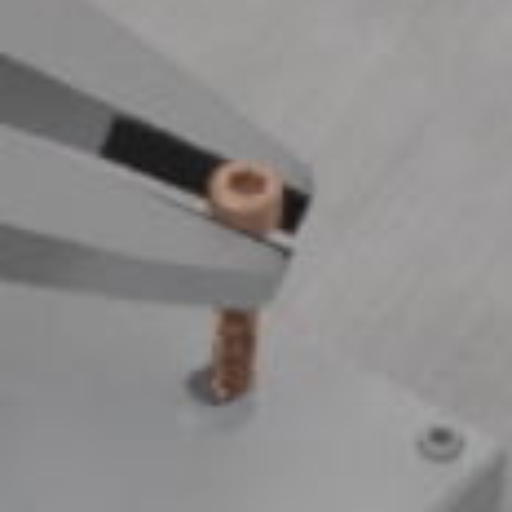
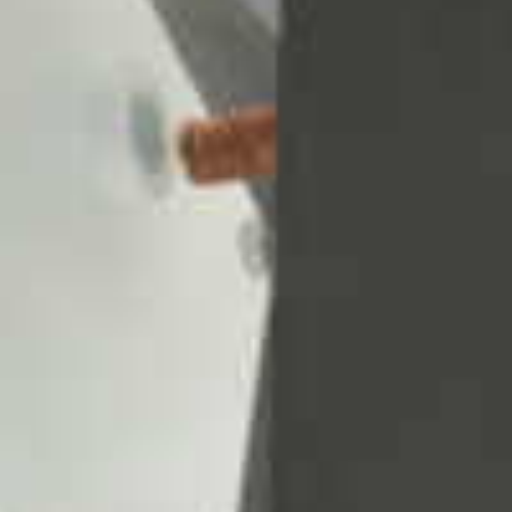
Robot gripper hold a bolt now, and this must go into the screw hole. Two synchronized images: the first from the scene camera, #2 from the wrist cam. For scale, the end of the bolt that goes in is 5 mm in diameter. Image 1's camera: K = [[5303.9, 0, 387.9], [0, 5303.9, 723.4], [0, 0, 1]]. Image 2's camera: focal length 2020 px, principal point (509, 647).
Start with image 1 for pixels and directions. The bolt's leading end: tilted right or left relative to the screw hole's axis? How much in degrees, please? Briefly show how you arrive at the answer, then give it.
Leading end at (231, 383)
20 mm back along its center line: (241, 248)
If it were straight, that would be at (241, 248)
The difference has a component of 0.0 px left
At about 9.45 px/mm, that's 0.0 / 9.45 = 0.0 mm
Its back end leans asin(0.0 / 20) = 0° that way
So: 0°

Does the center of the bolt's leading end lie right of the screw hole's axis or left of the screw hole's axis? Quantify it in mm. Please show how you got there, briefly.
Leading end at (231, 383), screw hole at (213, 385)
Gap along the axis ≈ 2.2 mm
Pushed straight in, it lands at (230, 397)
Its miss has a component of 17.6 px right
Scale that way ≈ 9.18 px/mm
Offset = 17.6 / 9.18 = 1.9 mm
So: Right, 1.9 mm

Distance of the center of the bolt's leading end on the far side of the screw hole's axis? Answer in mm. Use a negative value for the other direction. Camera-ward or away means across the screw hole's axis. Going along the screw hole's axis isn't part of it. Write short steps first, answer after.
Image 1: leading end at (231, 383), screw hole at (213, 385)
Image 2: leading end at (189, 154), screw hole at (147, 130)
Let g be the gap along the axis, d the offset away from image 1's camera, and s the offset to the right in image 1
s ≈ 1.9 mm
In image 1 it looks 0.4 mm out along the axis: 0.71 g + 0.7 d = 0.4
In image 2 it looks 2.1 mm across the axis (down is positive): -0.97 d + 0.26 s = 2.1
Solving: g = 2.2 mm, d = -1.7 mm
So: -1.7

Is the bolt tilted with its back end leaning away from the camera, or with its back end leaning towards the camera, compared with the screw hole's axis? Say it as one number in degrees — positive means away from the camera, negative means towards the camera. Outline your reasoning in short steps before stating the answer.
If it were straight, the bolt would be seen about 45° from end-on
It's seen about 45° from end-on
Its back end leans 45 - 45 = 0°
So: 0
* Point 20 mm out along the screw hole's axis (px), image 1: (223, 251)
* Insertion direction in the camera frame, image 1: [-0.08, 0.66, 0.74]
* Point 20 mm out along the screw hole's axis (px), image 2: (419, 86)
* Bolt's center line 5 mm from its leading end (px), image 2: (255, 143)
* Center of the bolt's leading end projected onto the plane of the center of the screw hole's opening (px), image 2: (160, 158)
